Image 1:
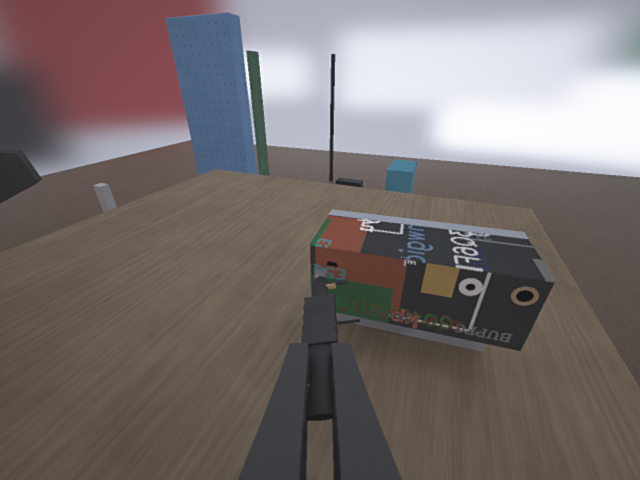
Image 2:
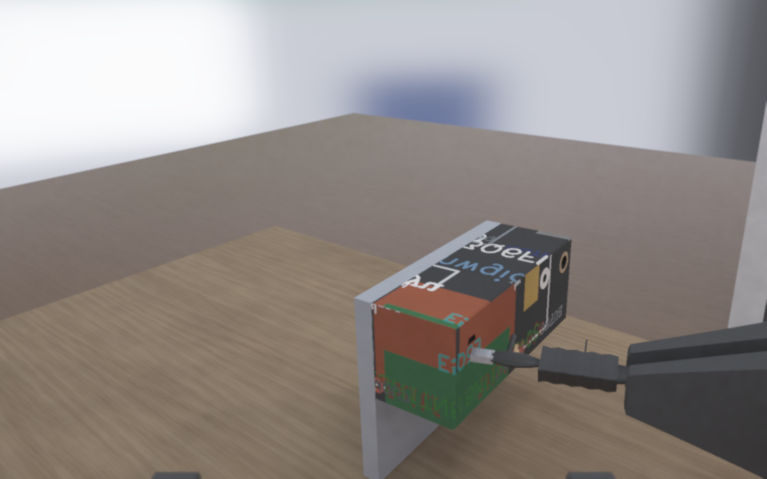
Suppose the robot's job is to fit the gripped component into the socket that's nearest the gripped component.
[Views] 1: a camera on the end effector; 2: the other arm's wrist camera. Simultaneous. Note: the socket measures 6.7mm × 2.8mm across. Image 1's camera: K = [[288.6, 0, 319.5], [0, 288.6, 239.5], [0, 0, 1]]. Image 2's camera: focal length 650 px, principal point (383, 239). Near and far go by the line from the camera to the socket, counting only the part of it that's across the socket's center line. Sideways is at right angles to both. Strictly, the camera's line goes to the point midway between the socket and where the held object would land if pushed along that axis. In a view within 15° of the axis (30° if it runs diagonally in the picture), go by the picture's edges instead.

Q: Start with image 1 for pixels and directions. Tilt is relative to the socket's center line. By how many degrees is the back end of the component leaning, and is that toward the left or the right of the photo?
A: 15°, toward the right.

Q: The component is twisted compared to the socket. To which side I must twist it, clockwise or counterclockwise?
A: Clockwise

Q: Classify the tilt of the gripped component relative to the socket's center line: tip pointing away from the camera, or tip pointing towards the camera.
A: away

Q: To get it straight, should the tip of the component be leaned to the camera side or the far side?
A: Lean it 7° to the camera side.

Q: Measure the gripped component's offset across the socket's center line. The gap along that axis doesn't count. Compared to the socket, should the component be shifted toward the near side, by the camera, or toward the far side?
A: Toward the near side, 4 mm.

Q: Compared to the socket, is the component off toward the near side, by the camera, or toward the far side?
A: Toward the far side, 4 mm.
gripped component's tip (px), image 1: (319, 269)
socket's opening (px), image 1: (332, 264)
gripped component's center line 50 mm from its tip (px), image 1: (319, 343)
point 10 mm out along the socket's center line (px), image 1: (327, 274)
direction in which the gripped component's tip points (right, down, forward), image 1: [0.00, -0.48, 0.88]
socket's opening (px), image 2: (471, 339)
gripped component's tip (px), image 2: (471, 353)
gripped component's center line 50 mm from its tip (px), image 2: (611, 373)
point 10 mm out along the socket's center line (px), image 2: (495, 346)
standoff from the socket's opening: 3 mm
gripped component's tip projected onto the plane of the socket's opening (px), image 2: (464, 351)
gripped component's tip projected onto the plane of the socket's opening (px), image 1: (321, 266)
